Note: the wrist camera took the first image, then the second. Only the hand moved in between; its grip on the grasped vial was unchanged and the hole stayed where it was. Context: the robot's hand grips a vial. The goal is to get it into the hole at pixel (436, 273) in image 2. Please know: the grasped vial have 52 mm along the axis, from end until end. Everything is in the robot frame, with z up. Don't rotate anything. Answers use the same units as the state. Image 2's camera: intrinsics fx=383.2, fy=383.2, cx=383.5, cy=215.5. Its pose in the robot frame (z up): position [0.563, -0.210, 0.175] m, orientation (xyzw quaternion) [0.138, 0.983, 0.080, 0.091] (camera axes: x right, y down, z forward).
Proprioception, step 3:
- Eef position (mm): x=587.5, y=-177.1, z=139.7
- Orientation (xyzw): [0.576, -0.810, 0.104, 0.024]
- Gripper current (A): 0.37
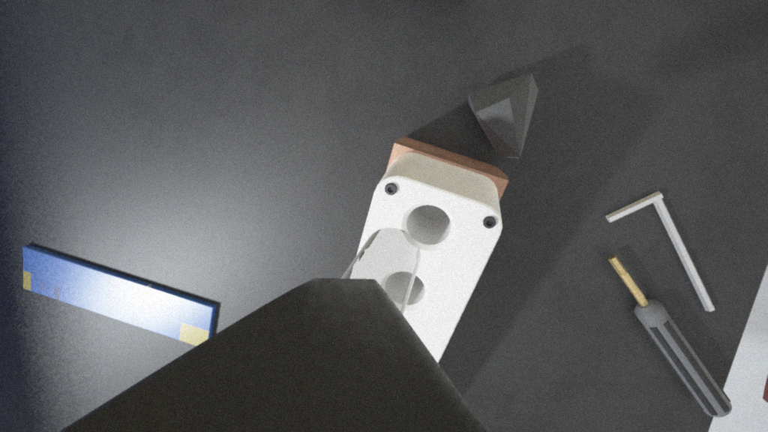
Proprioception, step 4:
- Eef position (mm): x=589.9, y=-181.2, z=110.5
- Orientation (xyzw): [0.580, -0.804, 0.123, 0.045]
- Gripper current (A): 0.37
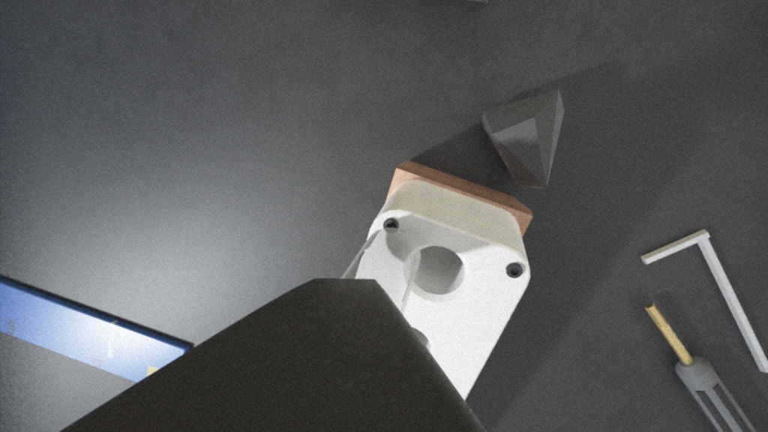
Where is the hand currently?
x=589.9, y=-181.2, z=110.5
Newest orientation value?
[0.580, -0.804, 0.123, 0.045]
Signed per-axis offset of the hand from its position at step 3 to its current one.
x=2.4, y=-4.1, z=-29.2
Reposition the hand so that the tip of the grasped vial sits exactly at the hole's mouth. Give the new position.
x=580.5, y=-170.7, z=105.0
